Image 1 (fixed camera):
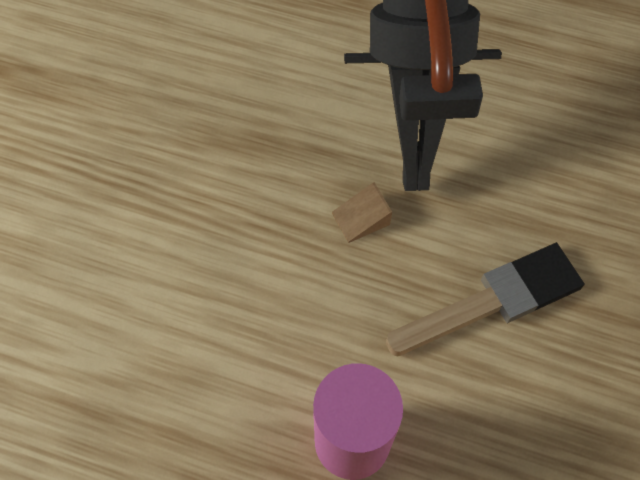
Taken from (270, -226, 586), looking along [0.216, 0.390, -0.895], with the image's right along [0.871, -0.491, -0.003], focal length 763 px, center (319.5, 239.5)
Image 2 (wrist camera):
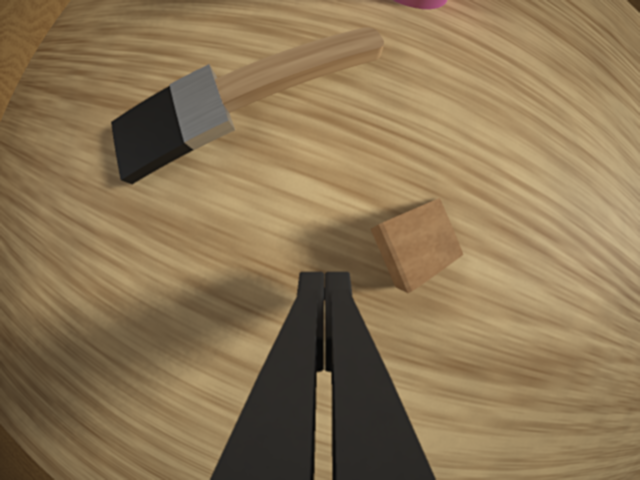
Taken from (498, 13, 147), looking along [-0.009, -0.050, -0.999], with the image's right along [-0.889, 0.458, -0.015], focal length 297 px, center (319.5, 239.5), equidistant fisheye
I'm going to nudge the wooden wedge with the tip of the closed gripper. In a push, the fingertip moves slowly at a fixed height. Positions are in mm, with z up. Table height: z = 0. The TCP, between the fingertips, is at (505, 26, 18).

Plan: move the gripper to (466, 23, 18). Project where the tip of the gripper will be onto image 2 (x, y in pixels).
(399, 242)

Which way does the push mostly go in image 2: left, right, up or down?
right

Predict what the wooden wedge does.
It slides, and turns clockwise by about 20° (seen from above).
